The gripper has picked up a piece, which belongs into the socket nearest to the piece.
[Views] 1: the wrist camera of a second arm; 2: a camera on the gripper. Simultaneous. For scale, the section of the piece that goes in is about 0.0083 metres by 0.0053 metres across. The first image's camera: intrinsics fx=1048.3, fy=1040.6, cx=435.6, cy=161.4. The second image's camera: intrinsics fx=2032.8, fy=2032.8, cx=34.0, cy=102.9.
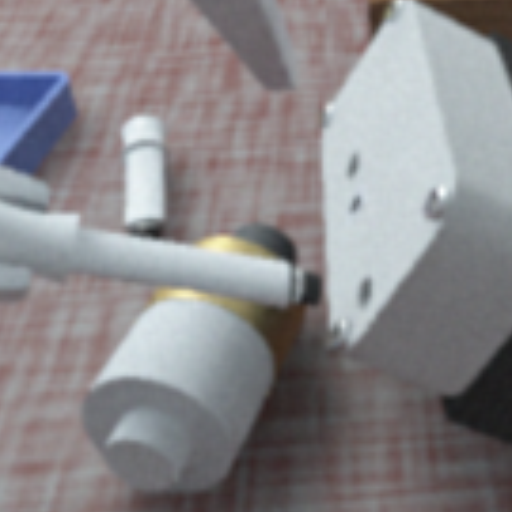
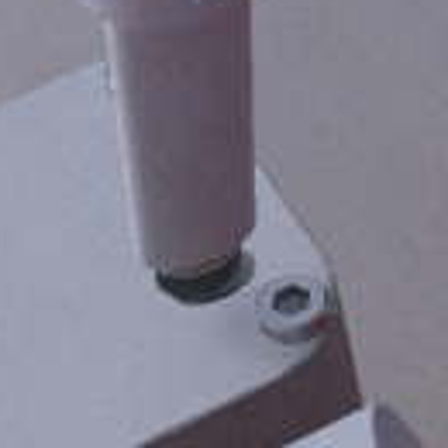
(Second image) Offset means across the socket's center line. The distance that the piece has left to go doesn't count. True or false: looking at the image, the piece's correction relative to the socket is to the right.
True

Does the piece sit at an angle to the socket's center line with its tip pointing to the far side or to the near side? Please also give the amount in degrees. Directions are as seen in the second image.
Far side, 12 degrees

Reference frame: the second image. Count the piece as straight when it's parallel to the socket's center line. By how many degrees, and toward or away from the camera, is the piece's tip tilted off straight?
12 degrees, away from the camera.

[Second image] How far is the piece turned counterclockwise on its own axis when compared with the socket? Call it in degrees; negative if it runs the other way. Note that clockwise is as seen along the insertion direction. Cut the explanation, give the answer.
-2

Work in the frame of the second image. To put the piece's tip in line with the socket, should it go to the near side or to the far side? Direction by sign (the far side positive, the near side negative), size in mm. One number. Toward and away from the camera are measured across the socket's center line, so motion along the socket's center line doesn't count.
5.2

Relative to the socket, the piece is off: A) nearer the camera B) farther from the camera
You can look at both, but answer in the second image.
A

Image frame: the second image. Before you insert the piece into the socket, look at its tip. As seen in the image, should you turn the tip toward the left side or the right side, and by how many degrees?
The right side, 6 degrees

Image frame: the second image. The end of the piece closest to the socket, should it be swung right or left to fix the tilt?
It should be swung right.

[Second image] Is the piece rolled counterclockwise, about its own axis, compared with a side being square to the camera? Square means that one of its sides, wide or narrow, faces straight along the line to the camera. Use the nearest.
Yes
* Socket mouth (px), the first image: (364, 294)
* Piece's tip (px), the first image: (318, 290)
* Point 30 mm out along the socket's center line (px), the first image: (227, 237)
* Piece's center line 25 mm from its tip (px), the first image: (194, 269)
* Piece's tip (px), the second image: (198, 270)
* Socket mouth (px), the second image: (214, 274)
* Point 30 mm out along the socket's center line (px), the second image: (150, 58)
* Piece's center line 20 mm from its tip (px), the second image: (190, 156)
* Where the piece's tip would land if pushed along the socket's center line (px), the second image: (213, 320)
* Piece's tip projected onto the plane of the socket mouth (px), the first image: (351, 303)
